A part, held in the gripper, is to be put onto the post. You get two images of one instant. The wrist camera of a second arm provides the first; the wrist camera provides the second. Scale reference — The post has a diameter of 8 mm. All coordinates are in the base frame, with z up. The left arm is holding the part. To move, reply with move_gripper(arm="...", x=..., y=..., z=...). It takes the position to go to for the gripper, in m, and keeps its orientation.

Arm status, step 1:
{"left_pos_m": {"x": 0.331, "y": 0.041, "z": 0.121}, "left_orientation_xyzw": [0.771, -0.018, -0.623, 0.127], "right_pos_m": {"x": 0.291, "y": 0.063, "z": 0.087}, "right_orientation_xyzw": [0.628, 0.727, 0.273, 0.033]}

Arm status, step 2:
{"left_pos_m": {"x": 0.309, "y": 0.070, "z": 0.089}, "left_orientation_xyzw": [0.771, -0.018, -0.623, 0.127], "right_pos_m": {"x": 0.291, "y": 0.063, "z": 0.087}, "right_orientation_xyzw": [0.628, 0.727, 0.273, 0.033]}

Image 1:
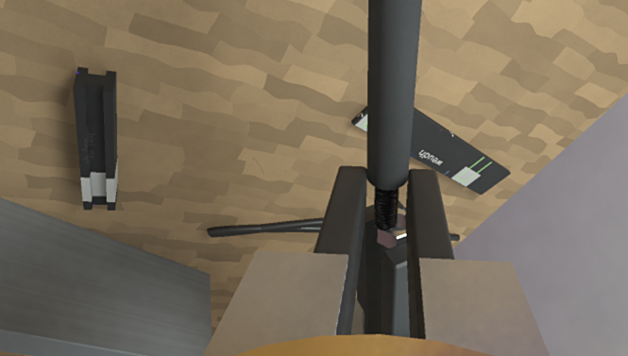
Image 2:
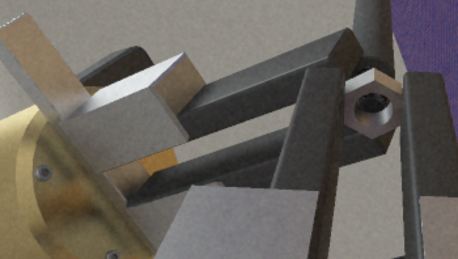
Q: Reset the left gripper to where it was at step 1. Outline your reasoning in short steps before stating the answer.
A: Now at {"x": 0.309, "y": 0.070, "z": 0.089}
Move by {"x": 0.022, "y": -0.029, "z": 0.032}
x: 0.309 + 0.022 = 0.331
y: 0.070 - 0.029 = 0.041
z: 0.089 + 0.032 = 0.121
Answer: move_gripper(arm="left", x=0.331, y=0.041, z=0.121)
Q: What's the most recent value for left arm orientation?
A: [0.771, -0.018, -0.623, 0.127]
